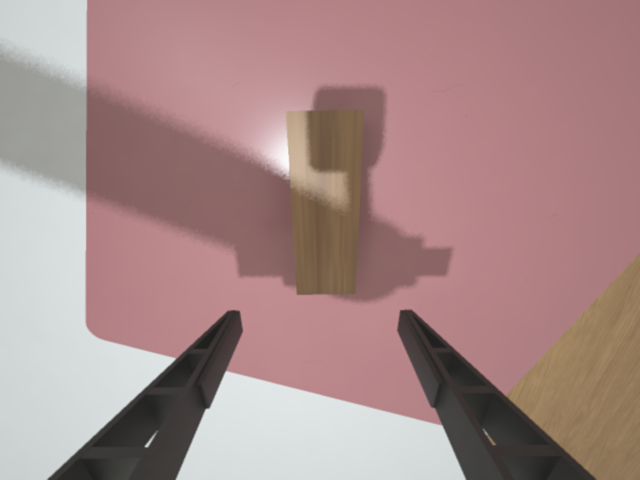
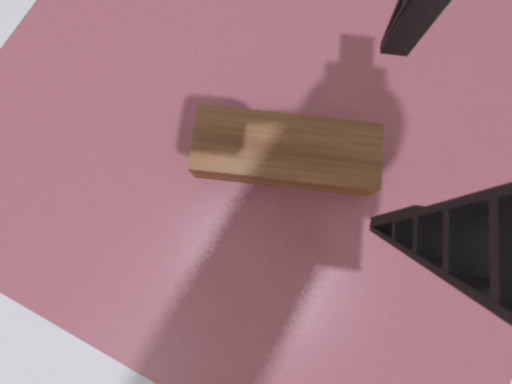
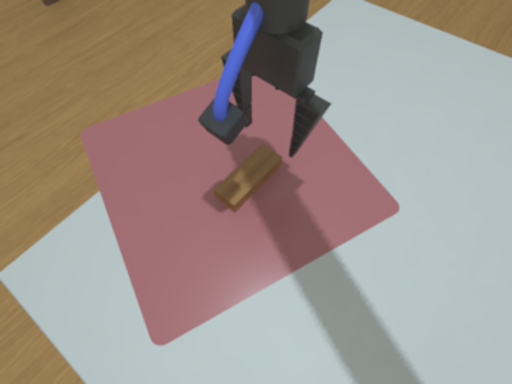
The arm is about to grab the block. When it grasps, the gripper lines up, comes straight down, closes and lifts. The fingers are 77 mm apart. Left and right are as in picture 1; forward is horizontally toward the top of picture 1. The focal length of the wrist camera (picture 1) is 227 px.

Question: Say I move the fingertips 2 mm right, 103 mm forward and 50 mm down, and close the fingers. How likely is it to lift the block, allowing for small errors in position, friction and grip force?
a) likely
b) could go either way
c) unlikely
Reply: b
